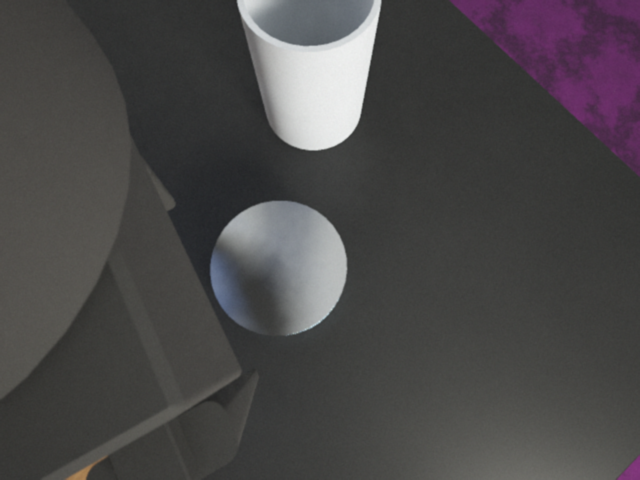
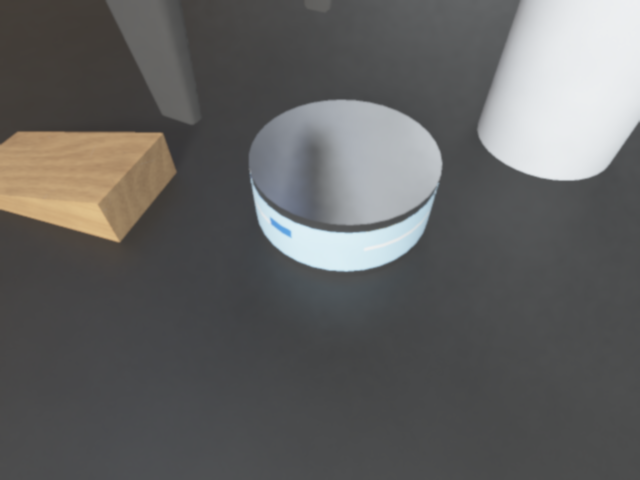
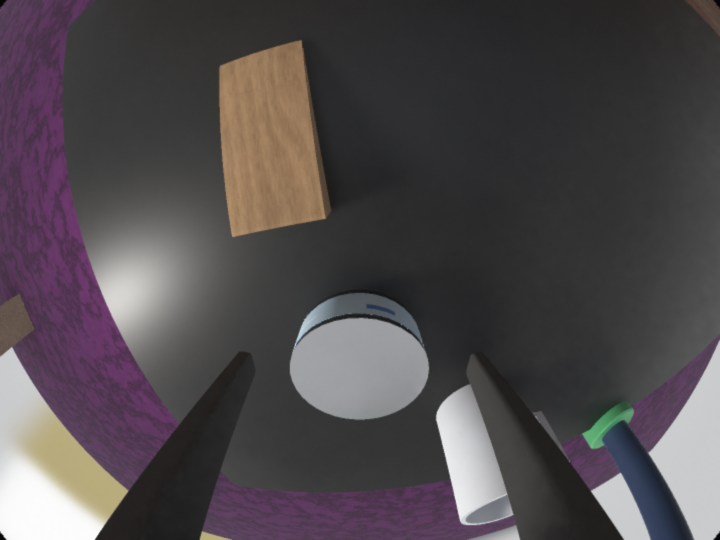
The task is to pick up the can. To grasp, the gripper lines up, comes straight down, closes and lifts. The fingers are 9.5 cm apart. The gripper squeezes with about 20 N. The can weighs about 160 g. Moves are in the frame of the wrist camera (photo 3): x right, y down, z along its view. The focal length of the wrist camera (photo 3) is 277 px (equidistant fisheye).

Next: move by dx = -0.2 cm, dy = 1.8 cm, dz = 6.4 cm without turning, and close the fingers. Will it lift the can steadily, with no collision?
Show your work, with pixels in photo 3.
Open fingertips: (287, 357) and (429, 358)
Their height above the table: 1.8 cm
Way in: clear.
The fingers overlap it by 1.7 cm from their tips.
Width at the pads: 8.4 cm
Once gripped, the pads press on it head-on.
Weight: about 160 g
Center of mass: (359, 359), 0.1 cm horizontally from the middle of where it's gripped
The pads can hold that.
Answer: Yes.
